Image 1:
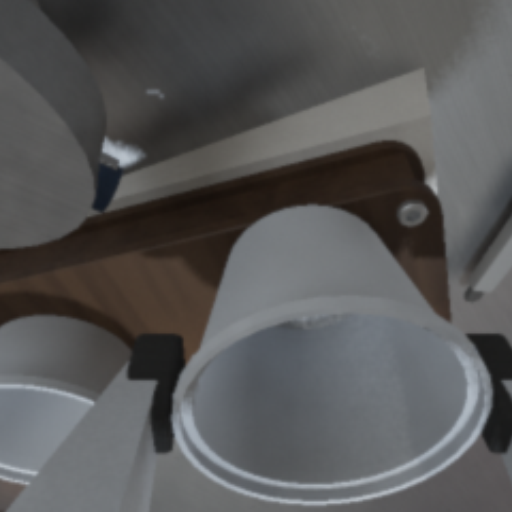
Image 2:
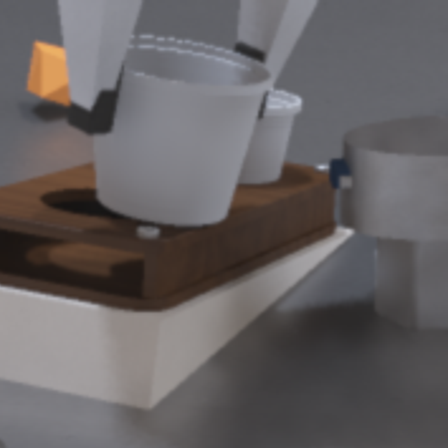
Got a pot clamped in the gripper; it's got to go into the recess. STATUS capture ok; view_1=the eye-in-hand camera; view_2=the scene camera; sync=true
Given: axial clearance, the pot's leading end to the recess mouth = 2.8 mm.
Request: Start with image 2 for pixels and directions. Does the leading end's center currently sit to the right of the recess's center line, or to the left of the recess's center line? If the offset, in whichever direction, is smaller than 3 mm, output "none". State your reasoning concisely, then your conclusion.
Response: Leading end at (162, 204), recess at (112, 203)
Gap along the axis ≈ 2.8 mm
Pushed straight in, it lands at (161, 216)
Its miss has a component of 49.9 px right
Scale that way ≈ 4.27 px/mm
Offset = 49.9 / 4.27 = 11.7 mm
=> Right

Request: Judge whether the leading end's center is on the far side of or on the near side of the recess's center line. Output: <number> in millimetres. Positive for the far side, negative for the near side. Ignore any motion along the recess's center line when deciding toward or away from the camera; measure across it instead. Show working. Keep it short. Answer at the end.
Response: Image 2: leading end at (162, 204), recess at (112, 203)
Image 1: leading end at (305, 273), recess at (301, 315)
Let g be the gap along the axis, d the offset away from image 2's camera, and s the offset to the right in image 2
s ≈ 11.7 mm
In image 2 it looks 0.6 mm out along the axis: 0.98 g + 0.2 d = 0.6
In image 1 it looks 1.5 mm across the axis (right is positive): -0.8 d - 0.6 s = 1.5
Solving: g = 2.8 mm, d = -10.6 mm
=> -10.6

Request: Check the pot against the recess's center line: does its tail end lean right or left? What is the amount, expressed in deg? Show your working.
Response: Leading end at (162, 204)
30 mm back along its center line: (177, 76)
If it were straight, that would be at (168, 73)
The difference has a component of 8.5 px right
At about 4.44 px/mm, that's 8.5 / 4.44 = 1.9 mm
Its tail end leans asin(1.9 / 30) = 4° that way, so its leading end points left
=> Right, 4°

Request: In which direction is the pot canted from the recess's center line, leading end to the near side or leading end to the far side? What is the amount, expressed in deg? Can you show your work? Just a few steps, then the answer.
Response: If it were straight, the pot would be seen about 78° from end-on
It's seen about 74° from end-on
Its tail end leans 78 - 74 = 4° to the near side, so its leading end points to the far side
=> Far side, 4°
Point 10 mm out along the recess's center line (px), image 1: (305, 353)
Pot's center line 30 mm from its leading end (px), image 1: (326, 402)
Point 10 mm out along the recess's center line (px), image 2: (114, 161)
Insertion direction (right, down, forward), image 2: [-0.10, 0.92, 0.39]
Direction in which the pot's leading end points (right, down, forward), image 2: [-0.17, 0.87, 0.46]
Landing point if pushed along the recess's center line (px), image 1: (304, 262)

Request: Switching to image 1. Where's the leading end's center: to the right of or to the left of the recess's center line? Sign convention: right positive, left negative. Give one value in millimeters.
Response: +1.6

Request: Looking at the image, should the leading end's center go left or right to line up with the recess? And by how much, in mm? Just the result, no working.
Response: Left, 1.6 mm
